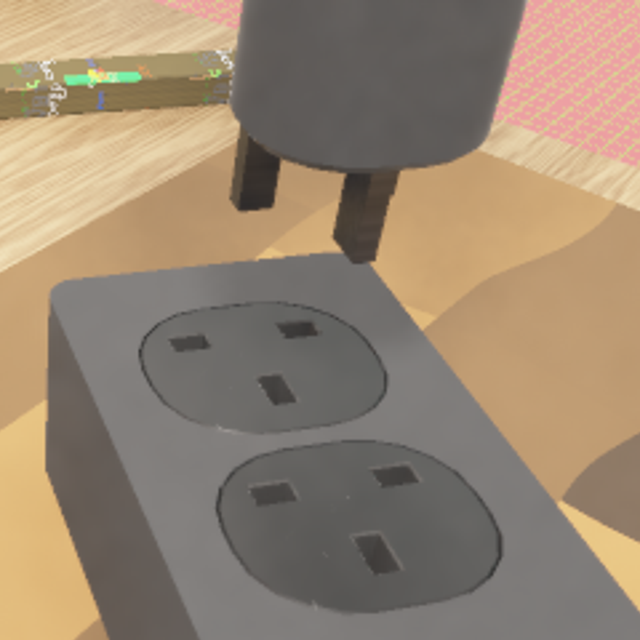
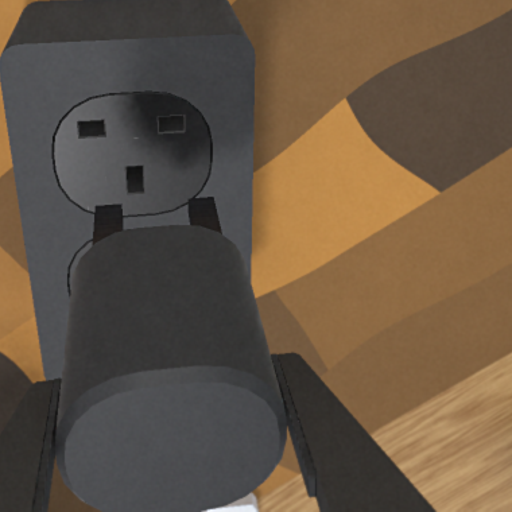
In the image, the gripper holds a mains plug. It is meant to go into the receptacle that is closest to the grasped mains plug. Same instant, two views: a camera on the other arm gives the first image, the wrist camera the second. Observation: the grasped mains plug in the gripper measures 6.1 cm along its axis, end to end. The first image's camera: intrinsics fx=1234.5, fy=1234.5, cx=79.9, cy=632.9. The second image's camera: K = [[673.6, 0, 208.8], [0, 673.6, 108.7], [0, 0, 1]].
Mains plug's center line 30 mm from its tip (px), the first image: (373, 39)

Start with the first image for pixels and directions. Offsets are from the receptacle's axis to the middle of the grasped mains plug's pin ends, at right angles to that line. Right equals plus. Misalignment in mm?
8 mm

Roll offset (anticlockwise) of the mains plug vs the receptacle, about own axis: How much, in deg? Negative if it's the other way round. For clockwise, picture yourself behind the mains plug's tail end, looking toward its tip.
0.4
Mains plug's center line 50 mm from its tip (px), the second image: (170, 402)
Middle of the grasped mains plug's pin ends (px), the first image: (334, 228)
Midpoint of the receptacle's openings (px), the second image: (133, 157)
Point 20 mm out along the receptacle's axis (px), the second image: (134, 193)
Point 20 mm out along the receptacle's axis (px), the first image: (279, 267)
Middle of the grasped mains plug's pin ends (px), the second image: (157, 239)

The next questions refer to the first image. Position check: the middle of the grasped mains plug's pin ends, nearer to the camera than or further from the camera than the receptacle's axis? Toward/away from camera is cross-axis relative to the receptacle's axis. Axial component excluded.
Nearer

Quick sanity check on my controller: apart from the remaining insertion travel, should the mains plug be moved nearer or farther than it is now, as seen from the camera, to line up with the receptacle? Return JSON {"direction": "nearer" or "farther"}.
{"direction": "farther"}
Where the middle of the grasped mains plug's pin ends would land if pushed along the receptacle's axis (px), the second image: (152, 177)
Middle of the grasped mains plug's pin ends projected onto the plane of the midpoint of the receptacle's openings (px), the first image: (301, 383)

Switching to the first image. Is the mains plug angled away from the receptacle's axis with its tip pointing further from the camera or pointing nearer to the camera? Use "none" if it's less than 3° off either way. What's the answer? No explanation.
none
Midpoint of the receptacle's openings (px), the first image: (262, 364)
